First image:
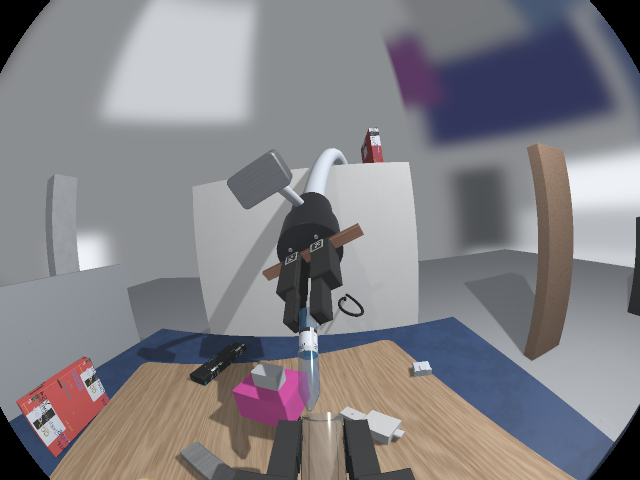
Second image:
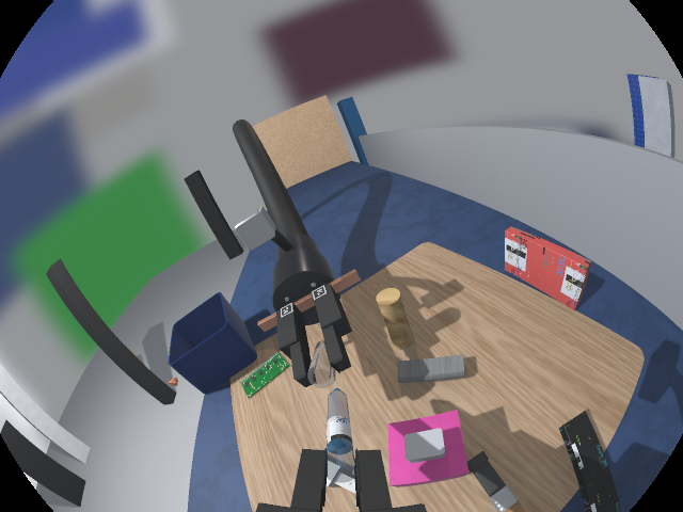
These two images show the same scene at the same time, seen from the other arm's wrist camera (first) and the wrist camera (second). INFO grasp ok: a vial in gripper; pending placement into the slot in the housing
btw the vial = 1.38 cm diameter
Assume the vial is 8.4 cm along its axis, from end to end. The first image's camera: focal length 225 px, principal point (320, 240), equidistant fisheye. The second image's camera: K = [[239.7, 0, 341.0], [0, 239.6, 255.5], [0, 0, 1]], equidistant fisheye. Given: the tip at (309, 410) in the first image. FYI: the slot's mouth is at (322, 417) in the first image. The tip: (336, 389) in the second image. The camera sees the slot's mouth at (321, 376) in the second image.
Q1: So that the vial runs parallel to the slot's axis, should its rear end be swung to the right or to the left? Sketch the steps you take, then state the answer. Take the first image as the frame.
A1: Tip at (309, 410)
50 mm back along its center line: (308, 346)
If it were straight, that would be at (310, 345)
The difference has a component of 2.3 px to the left
At about 1.38 px/mm, that's 2.3 / 1.38 = 1.7 mm
Its rear end leans asin(1.7 / 50) = 2° that way, so its tip points to the right
Answer: right

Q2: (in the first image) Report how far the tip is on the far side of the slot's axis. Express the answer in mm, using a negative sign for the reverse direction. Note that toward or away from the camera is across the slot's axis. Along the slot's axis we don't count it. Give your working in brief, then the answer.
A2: The first image: tip at (309, 410), slot at (322, 417)
The second image: tip at (336, 389), slot at (321, 376)
Let g be the gap along the axis, d the offset away from the first image's camera, and s the offset to the right in the first image
s ≈ -7.0 mm
In the first image it looks 4.6 mm out along the axis: 0.97 g - 0.25 d - 0.01 s = 4.6
In the second image it looks 8.1 mm out along the axis: 0.49 g + 0.68 d + 0.55 s = 8.1
Solving: g = 7.8 mm, d = 12.0 mm
Answer: 12.0

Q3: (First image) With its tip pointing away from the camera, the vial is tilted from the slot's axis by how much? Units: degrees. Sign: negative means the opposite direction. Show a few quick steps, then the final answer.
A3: Tip at (309, 410)
50 mm back along its center line: (308, 346)
If it were straight, that would be at (310, 345)
The difference has a component of 0.7 px further from the camera
At about 0.72 px/mm, that's 0.7 / 0.72 = 1.0 mm
Its rear end leans asin(1.0 / 50) = 1° that way, so its tip points nearer to the camera
Answer: -1

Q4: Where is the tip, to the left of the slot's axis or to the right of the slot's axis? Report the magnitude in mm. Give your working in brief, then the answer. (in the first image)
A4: Tip at (309, 410), slot at (322, 417)
Gap along the axis ≈ 7.8 mm
Pushed straight in, it lands at (309, 422)
Its miss has a component of 12.5 px to the left
Scale that way ≈ 1.79 px/mm
Offset = 12.5 / 1.79 = 7.0 mm
Answer: left, 7.0 mm
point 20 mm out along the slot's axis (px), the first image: (321, 386)
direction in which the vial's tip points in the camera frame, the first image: [0.05, 0.49, -0.87]
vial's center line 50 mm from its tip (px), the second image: (339, 431)
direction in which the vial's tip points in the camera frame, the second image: [-0.04, 0.00, 1.00]
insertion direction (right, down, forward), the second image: [0.00, 0.00, 1.00]
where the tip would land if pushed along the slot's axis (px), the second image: (337, 384)
